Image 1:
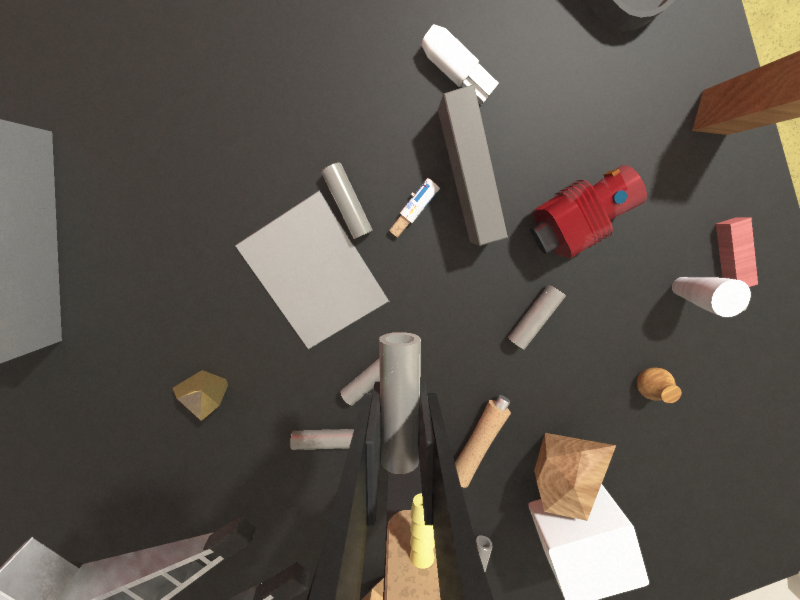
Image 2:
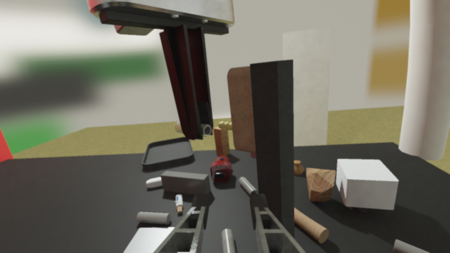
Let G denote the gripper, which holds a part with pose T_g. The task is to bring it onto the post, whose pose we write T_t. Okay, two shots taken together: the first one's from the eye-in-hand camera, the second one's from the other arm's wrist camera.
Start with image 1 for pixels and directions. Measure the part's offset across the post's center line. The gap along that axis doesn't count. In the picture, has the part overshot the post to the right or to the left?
It has overshot to the left.
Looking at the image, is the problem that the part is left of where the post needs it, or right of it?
It's left of it.
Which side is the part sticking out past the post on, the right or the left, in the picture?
left
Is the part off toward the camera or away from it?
away
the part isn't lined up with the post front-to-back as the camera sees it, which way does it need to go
forward, toward the camera
